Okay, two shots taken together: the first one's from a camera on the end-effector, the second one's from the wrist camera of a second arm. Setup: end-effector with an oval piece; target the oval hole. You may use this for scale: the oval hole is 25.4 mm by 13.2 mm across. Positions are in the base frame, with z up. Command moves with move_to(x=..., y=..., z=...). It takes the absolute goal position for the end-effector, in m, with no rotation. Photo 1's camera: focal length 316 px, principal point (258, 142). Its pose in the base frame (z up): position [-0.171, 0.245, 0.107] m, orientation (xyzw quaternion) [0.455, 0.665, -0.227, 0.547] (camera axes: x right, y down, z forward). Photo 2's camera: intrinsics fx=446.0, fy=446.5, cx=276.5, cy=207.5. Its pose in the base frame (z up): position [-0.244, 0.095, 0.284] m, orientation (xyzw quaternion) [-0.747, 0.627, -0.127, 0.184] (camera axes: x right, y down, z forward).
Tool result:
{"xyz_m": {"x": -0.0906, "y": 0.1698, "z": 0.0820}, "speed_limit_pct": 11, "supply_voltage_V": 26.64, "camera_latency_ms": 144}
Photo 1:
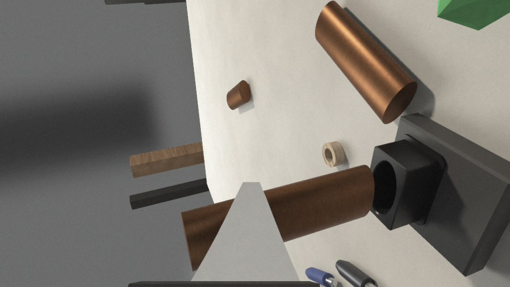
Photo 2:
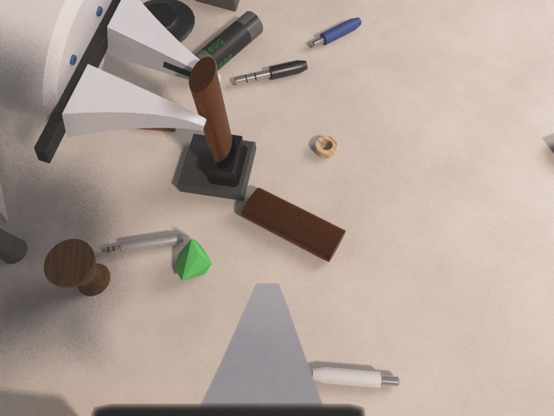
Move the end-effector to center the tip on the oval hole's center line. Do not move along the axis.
move_to(x=-0.0889, y=0.1697, z=0.0820)
